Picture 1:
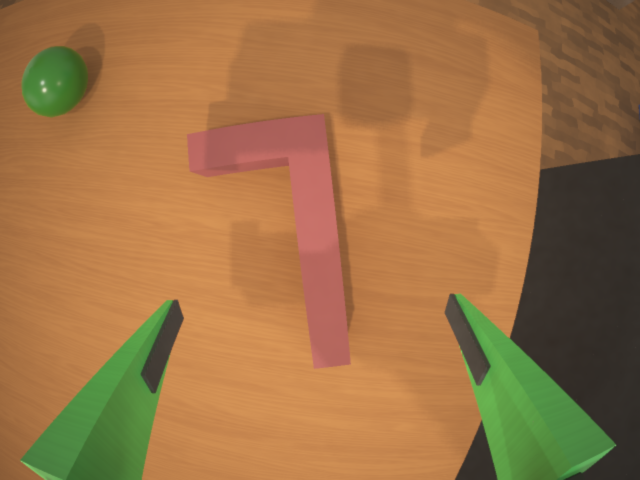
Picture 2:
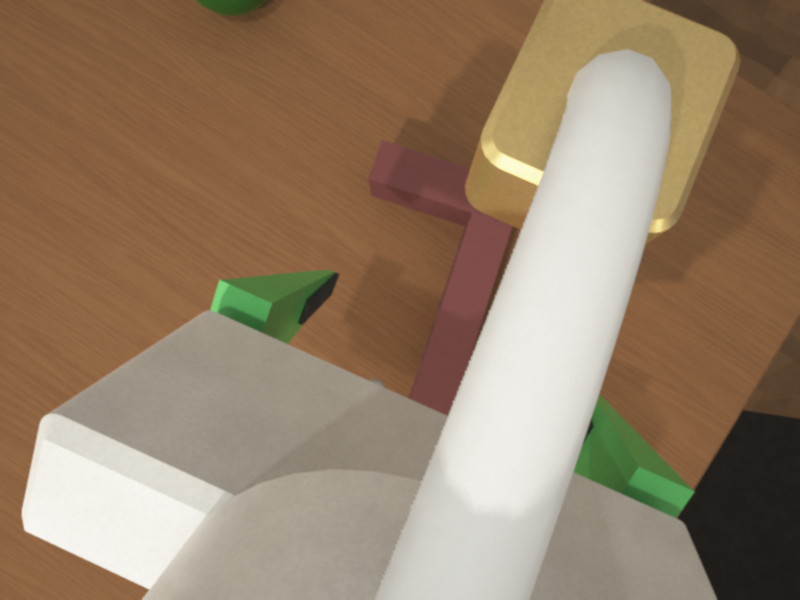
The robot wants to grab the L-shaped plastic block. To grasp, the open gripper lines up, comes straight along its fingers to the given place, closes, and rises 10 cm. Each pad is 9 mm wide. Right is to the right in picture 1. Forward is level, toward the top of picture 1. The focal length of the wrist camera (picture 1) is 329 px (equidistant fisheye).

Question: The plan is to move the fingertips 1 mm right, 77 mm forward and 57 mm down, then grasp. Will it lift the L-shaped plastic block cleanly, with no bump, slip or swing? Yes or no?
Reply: No

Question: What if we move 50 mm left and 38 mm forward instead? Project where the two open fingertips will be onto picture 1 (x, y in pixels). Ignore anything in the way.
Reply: (70, 206) and (306, 192)

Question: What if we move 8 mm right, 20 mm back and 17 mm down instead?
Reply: (217, 343) and (443, 335)
